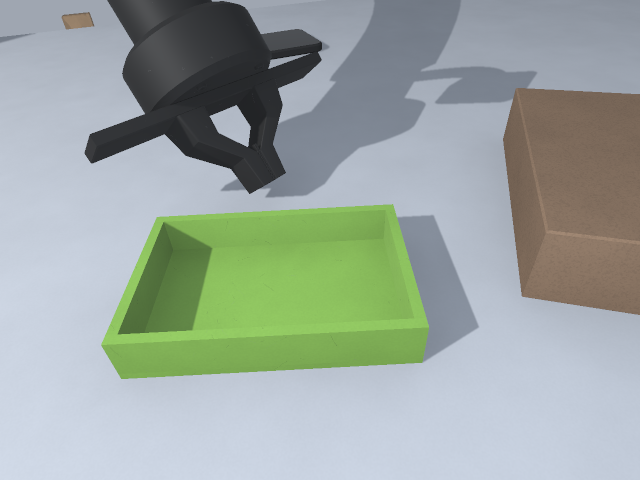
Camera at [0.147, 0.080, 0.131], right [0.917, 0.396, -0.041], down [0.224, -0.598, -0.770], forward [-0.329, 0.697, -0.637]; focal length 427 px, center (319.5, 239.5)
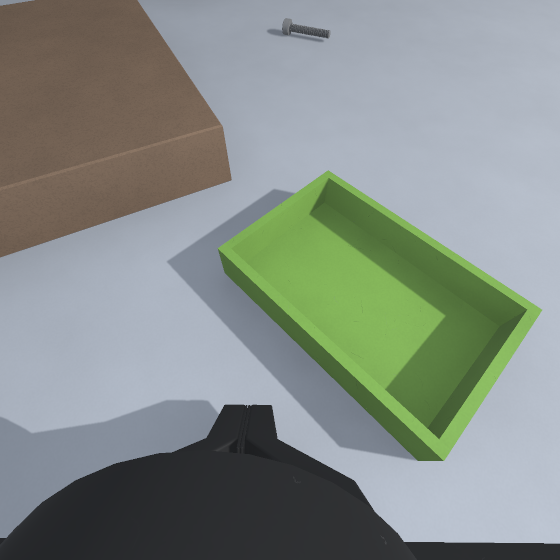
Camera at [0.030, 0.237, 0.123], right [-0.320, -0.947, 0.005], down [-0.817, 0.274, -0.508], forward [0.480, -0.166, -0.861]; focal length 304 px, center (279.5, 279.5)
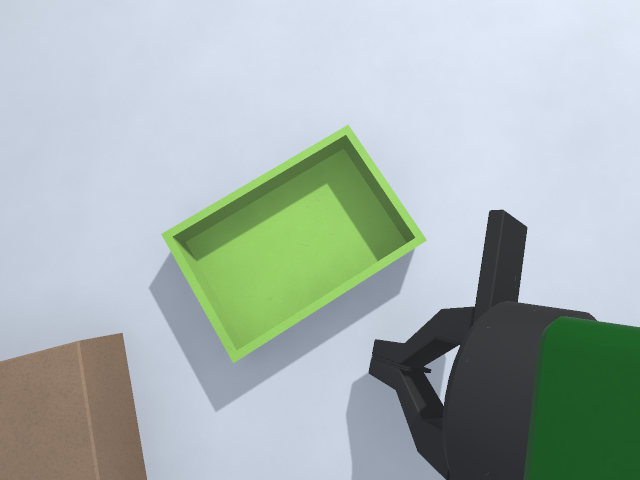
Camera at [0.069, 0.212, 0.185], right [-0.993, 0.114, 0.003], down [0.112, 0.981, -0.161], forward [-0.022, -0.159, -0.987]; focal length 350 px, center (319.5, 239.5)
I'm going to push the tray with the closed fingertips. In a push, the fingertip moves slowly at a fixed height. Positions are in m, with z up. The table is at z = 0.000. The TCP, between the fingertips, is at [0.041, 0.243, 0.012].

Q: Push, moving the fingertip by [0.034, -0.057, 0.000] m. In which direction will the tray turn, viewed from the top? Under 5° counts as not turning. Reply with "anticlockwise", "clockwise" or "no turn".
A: no turn

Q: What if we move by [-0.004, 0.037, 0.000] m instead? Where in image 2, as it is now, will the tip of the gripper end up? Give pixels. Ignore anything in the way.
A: [135, 486]
